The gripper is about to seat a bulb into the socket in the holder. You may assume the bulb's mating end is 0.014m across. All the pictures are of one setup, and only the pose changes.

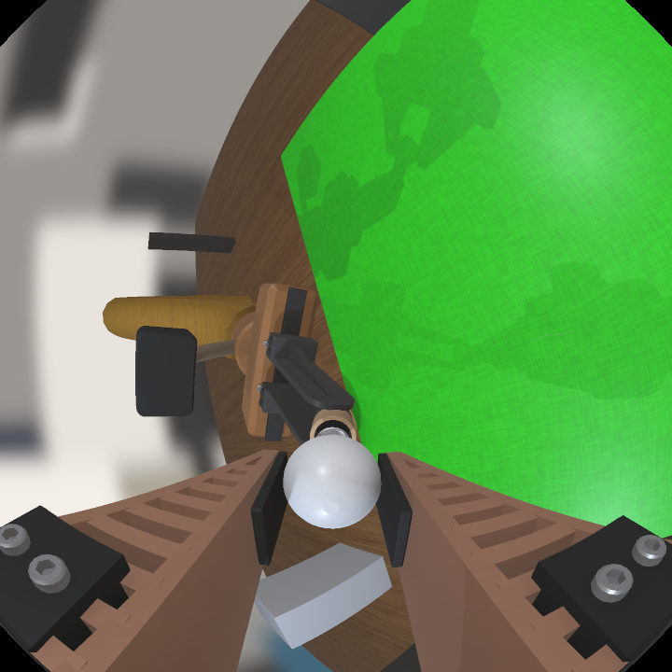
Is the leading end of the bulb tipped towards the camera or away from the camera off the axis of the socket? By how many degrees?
0 degrees

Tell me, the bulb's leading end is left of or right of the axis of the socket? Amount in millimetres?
0.0 mm
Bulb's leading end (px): [332, 443]
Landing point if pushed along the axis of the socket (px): [332, 437]

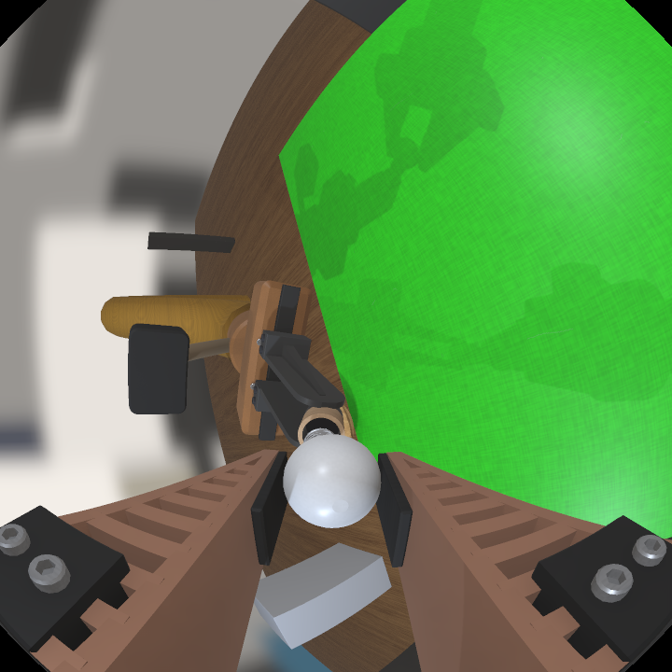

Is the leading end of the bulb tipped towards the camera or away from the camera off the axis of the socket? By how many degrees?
Away, 2 degrees
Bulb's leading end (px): [320, 444]
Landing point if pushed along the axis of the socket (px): [321, 440]

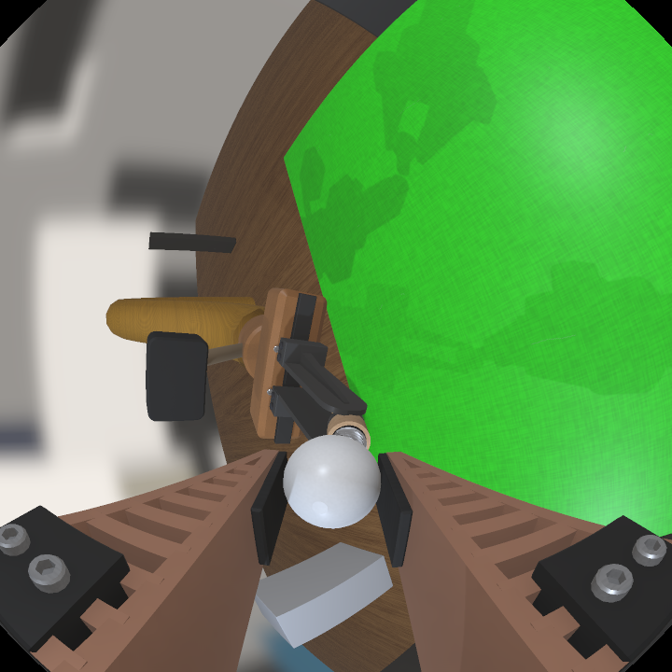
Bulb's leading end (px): [349, 443]
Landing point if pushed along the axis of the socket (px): [348, 433]

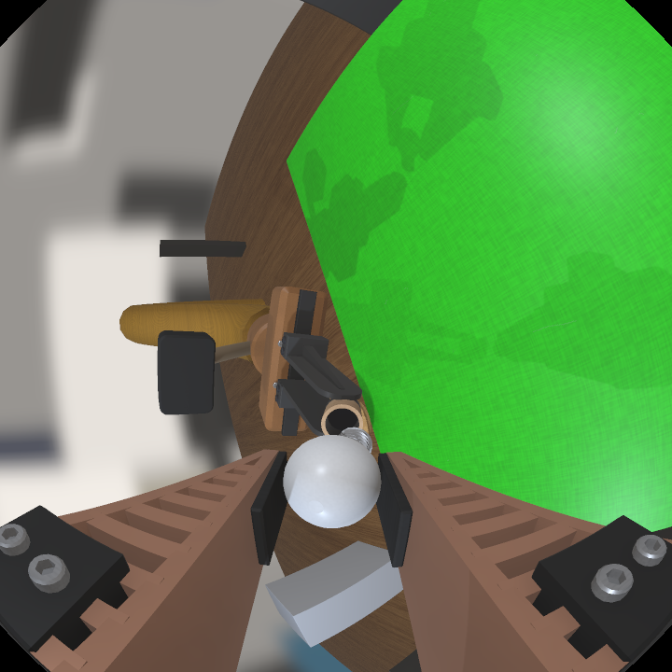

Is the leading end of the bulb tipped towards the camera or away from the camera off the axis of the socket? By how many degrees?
Towards, 1 degree

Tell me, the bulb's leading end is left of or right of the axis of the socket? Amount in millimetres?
Right, 5.5 mm
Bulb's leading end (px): [355, 443]
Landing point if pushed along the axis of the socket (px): [354, 427]

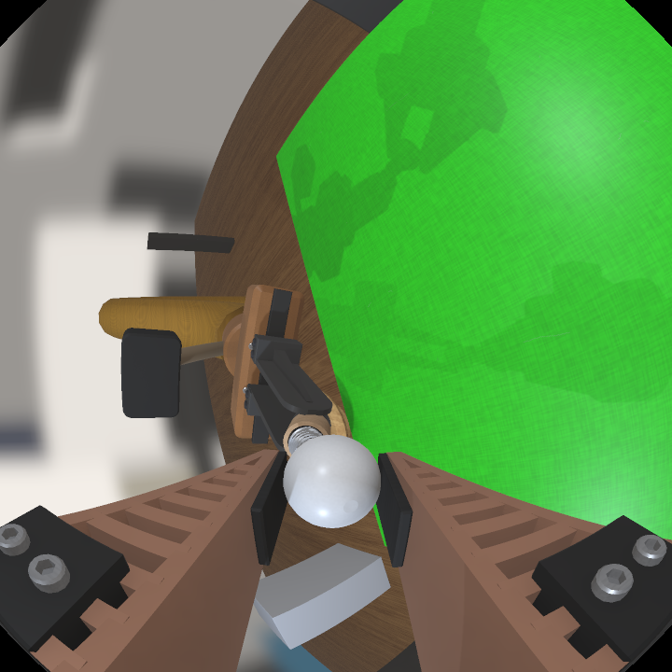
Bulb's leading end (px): [305, 442]
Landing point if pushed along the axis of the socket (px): [306, 439]
